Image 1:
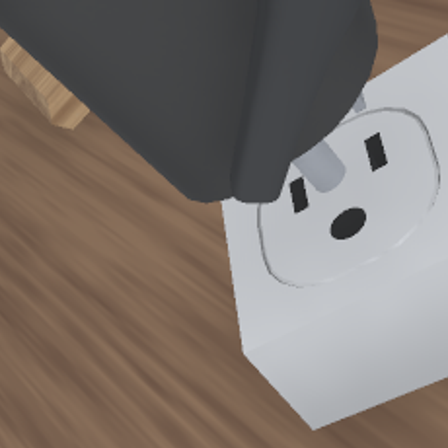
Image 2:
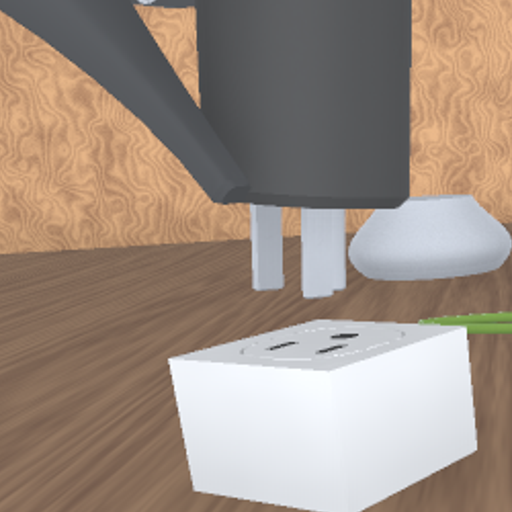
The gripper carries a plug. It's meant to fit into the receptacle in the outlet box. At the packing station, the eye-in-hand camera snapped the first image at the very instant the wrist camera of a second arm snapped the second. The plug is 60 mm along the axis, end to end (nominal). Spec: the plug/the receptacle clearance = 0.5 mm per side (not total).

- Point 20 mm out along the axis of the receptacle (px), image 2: (309, 238)
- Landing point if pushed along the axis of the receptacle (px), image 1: (350, 192)
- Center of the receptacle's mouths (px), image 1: (341, 196)
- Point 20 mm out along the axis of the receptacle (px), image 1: (285, 104)
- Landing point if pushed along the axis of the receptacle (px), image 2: (319, 341)
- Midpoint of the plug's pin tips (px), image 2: (312, 291)
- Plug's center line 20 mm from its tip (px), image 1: (251, 61)
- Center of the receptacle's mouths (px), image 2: (324, 342)
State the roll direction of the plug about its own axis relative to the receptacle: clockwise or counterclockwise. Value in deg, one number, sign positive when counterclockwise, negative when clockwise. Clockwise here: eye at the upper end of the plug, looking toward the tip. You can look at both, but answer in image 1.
-1
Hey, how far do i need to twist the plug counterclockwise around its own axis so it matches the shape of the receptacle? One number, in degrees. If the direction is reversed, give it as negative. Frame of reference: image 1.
1
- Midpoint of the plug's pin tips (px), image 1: (324, 148)
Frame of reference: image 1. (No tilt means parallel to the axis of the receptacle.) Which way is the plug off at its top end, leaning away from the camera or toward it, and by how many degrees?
Toward the camera, 4°
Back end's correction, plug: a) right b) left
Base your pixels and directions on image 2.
b
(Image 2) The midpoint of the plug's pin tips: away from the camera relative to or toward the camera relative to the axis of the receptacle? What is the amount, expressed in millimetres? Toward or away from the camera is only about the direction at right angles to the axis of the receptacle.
1.0 mm away
